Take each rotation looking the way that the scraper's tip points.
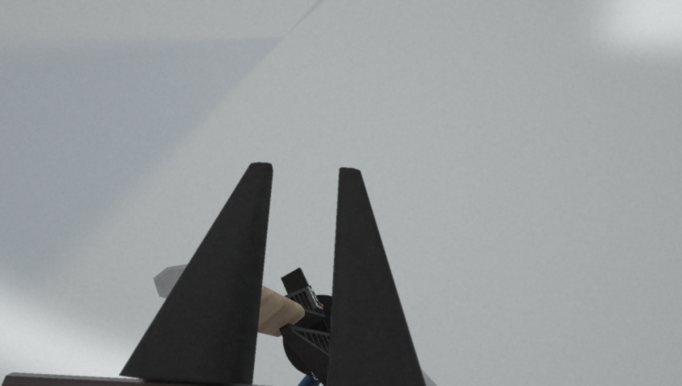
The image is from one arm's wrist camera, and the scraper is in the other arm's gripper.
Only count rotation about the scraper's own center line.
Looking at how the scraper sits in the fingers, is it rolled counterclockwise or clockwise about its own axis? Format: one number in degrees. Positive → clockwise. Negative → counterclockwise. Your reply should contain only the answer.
10

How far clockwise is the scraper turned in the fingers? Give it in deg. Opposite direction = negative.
10
